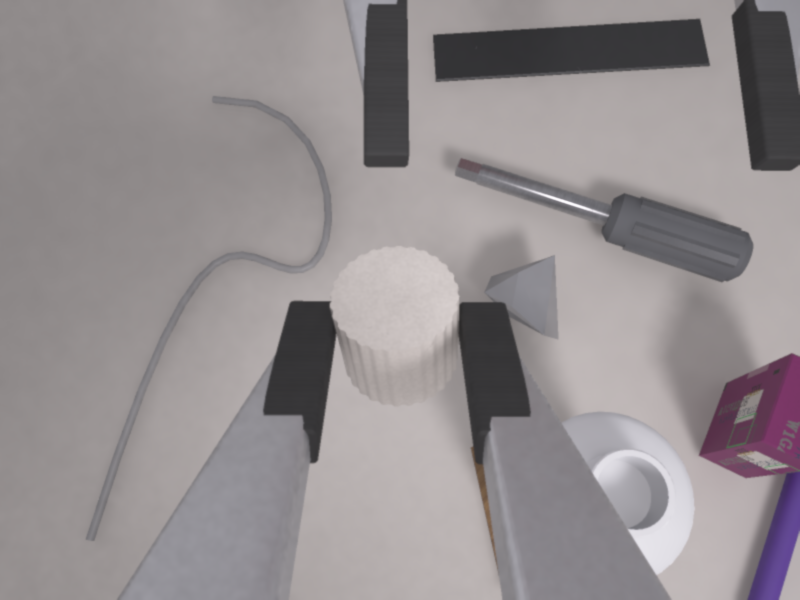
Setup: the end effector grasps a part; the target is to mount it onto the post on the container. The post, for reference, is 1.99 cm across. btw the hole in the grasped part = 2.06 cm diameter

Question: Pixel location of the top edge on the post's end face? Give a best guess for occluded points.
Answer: (627, 448)
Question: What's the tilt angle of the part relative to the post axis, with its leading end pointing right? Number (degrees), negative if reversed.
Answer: 1
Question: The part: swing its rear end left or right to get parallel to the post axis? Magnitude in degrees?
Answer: 1° right
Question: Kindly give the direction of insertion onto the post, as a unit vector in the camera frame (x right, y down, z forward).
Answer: [0.04, 0.31, 0.95]
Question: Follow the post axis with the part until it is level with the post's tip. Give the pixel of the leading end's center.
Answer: (402, 365)
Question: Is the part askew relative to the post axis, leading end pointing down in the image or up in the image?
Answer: Down
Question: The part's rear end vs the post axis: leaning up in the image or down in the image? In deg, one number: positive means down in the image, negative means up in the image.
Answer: -18
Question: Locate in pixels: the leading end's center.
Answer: (400, 355)
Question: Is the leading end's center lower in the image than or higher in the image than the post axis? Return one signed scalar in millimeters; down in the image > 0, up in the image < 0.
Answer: -30.2
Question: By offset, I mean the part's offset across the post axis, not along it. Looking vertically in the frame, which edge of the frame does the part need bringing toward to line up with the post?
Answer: The bottom edge
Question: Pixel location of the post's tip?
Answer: (632, 492)
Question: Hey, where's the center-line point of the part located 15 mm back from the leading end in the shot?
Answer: (396, 319)
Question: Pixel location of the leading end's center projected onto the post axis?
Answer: (647, 490)
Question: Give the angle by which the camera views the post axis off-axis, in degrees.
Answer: 16
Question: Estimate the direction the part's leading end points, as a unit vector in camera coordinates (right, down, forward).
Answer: [0.06, 0.58, 0.81]
